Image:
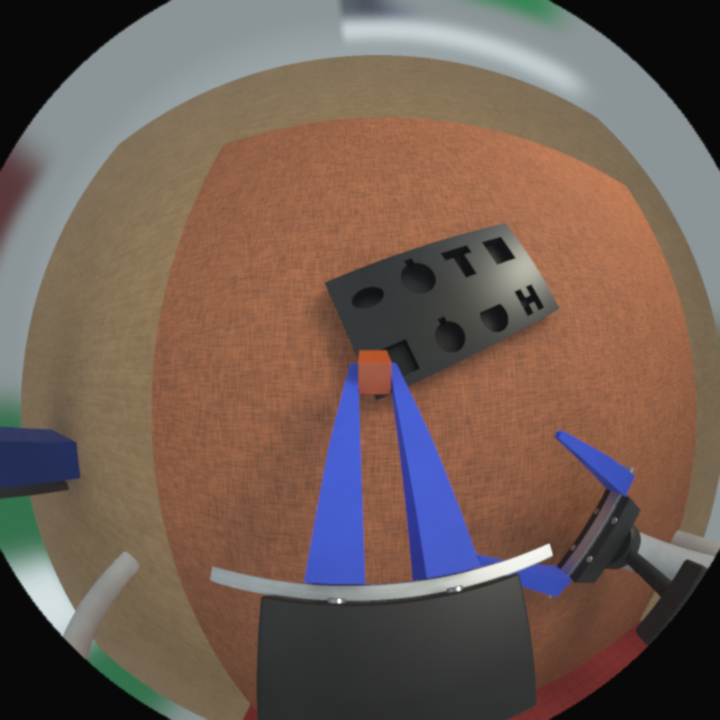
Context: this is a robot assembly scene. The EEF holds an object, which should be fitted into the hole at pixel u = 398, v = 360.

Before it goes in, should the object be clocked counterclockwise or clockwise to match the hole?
counterclockwise
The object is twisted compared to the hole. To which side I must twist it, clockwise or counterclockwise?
Counterclockwise
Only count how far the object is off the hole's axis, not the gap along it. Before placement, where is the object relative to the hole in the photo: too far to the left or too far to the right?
It's too far to the left.
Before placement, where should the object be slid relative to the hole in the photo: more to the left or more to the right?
It should be slid more to the right.
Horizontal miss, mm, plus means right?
-17.3 mm
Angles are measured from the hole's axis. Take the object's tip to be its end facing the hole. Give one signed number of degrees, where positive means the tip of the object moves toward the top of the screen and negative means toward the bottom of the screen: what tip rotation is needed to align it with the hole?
-23.3
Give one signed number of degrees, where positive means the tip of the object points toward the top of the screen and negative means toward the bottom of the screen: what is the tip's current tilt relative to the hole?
23.3
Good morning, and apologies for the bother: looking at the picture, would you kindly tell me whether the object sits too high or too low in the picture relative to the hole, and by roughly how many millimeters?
Too low, by 4.1 mm
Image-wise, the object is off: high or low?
Low
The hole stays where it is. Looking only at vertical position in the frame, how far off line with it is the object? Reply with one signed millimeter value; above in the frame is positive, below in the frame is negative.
-4.1 mm
